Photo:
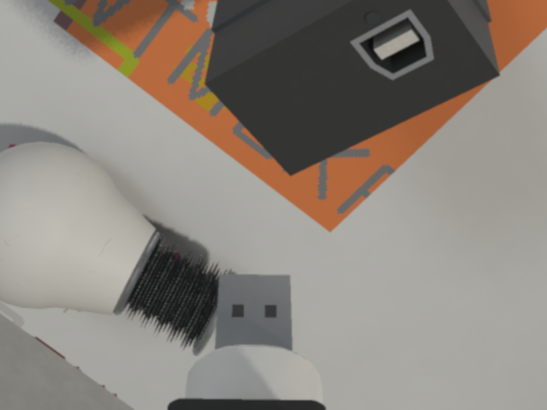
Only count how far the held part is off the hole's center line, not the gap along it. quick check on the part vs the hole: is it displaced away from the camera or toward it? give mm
away from the camera, 5.0 mm

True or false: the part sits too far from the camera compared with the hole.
True

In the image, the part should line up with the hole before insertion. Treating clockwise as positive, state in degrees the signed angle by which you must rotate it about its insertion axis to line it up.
-36°

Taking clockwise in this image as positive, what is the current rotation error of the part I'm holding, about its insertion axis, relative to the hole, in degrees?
+36°

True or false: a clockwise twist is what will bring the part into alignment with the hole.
False

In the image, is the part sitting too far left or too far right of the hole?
Left

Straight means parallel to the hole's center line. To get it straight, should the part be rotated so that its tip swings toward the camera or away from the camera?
Toward the camera

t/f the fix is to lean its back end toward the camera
false

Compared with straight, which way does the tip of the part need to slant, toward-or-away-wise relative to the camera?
Toward the camera

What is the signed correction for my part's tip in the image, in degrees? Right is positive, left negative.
4°

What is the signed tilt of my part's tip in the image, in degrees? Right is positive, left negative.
-4°

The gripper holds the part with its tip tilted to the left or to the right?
The tip is tilted to the left.
